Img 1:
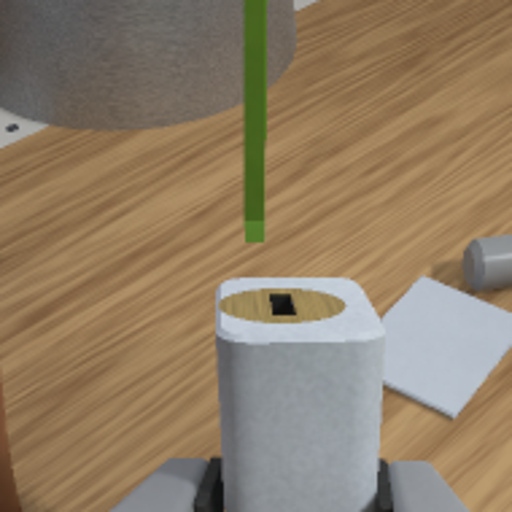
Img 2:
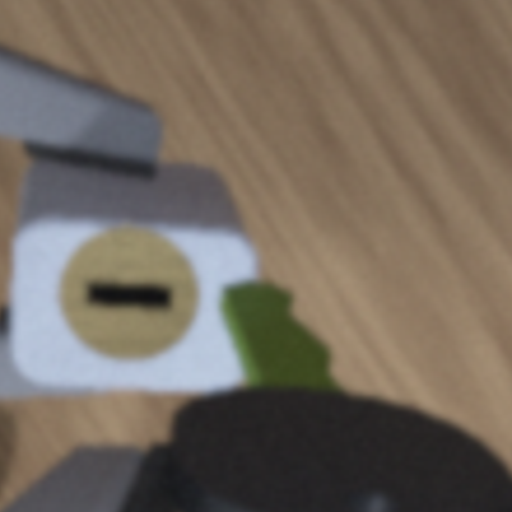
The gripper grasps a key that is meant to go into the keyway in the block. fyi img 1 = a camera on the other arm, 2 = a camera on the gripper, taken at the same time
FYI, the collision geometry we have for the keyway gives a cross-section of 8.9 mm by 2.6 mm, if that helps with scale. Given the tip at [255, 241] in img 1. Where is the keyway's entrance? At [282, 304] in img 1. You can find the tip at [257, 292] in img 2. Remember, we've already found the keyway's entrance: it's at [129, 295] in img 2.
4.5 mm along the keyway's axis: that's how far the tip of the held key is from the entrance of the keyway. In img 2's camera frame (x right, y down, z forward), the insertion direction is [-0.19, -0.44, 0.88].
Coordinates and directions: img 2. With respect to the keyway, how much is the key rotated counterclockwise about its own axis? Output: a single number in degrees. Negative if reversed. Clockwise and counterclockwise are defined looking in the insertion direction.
-4

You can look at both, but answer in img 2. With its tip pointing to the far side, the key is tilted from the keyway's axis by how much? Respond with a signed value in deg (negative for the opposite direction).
-2

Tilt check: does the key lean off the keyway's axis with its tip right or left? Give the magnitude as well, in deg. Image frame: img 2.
2° left

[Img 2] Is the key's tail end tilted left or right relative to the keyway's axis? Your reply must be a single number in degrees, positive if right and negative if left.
2
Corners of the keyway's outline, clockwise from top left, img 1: [268, 294], [290, 294], [296, 315], [272, 316]
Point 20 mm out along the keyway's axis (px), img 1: [280, 110]
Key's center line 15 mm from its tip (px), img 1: [255, 107]
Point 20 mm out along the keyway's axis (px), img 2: [137, 360]
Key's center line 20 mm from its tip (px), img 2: [291, 364]
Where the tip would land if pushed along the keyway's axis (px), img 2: [252, 279]
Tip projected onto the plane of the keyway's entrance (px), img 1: [256, 277]

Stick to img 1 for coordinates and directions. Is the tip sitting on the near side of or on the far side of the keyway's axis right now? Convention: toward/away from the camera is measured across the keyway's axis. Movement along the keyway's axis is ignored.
Far side

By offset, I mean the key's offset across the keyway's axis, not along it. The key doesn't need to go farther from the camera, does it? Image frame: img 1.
No, it doesn't.
